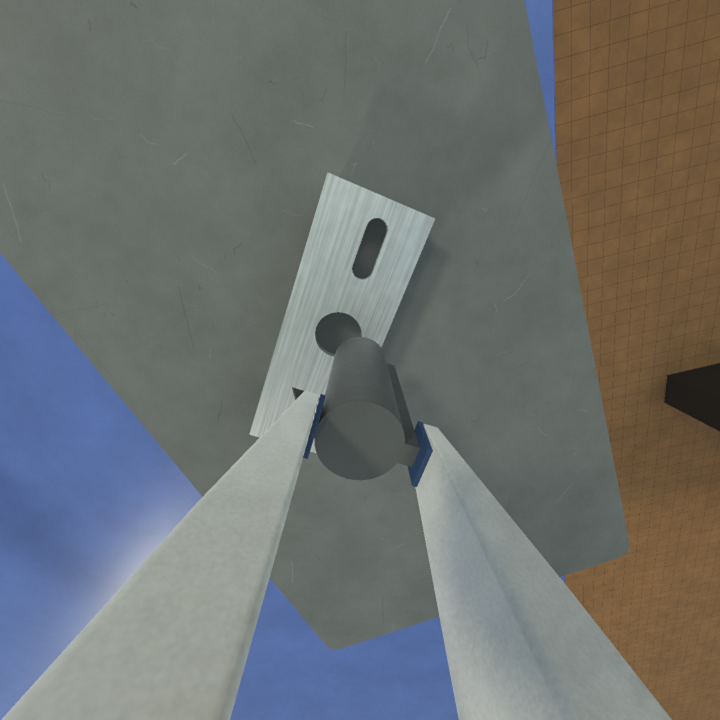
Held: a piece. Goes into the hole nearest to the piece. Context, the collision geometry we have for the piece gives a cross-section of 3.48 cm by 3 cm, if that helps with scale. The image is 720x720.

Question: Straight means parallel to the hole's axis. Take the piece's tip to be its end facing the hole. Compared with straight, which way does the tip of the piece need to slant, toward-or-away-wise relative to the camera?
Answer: Toward the camera
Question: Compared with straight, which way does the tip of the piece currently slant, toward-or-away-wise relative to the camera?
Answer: Away from the camera
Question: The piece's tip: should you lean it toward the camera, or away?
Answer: toward
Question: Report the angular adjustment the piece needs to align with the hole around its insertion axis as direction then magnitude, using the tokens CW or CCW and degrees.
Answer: CW 3
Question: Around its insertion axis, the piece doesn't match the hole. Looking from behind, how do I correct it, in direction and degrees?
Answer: Clockwise by 3°
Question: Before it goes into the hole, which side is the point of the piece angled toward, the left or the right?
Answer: It's angled toward the right.
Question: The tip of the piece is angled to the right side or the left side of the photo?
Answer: It is angled to the right side.
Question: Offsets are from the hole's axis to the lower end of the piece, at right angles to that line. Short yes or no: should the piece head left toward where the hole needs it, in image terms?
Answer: Yes
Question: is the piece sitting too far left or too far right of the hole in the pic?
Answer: too far right
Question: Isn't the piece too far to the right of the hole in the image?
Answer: Yes
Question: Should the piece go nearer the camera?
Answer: Yes
